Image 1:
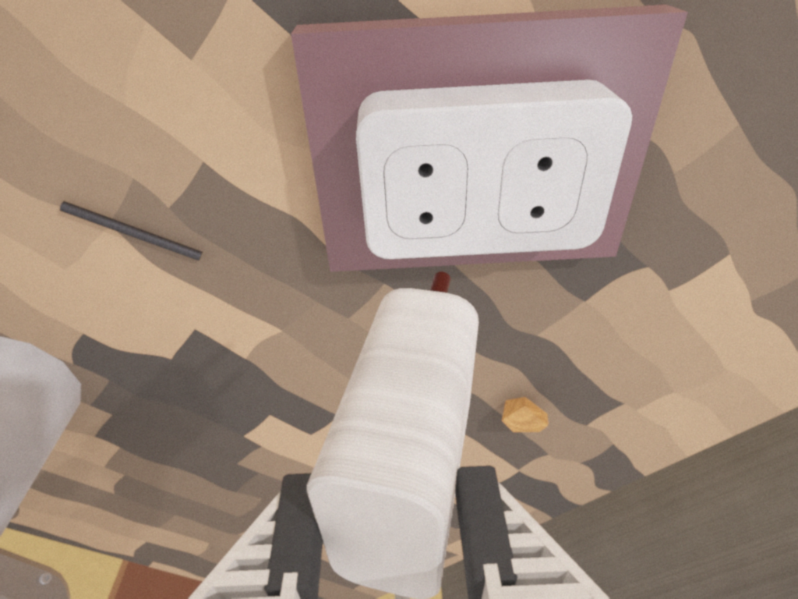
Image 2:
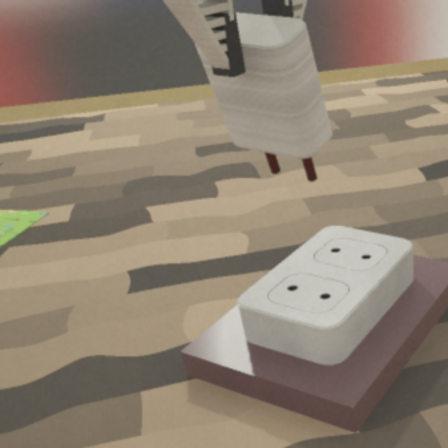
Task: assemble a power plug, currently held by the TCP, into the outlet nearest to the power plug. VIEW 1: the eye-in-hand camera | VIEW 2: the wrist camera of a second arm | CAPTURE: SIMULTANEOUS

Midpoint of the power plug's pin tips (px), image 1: x=441, y=305
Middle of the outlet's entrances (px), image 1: x=425, y=195
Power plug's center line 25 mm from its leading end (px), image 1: x=423, y=376
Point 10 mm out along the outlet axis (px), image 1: x=428, y=208
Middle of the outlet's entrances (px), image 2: x=308, y=292
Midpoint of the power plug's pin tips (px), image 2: x=294, y=175
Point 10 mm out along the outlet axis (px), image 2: x=306, y=274
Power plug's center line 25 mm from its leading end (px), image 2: x=278, y=124
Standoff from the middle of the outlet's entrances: 61 mm
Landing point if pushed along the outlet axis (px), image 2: x=310, y=293
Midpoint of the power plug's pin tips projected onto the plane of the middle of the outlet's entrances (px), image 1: x=425, y=198

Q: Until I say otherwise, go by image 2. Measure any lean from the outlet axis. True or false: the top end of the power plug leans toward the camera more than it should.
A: True

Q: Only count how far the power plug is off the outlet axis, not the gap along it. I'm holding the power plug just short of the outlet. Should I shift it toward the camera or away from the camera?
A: I should shift it away from the camera.

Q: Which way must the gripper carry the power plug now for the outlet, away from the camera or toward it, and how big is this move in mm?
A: Away from the camera, 1 mm.

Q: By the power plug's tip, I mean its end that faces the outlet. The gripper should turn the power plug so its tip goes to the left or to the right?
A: So the tip goes to the left.

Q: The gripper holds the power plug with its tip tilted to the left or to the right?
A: The tip is tilted to the right.
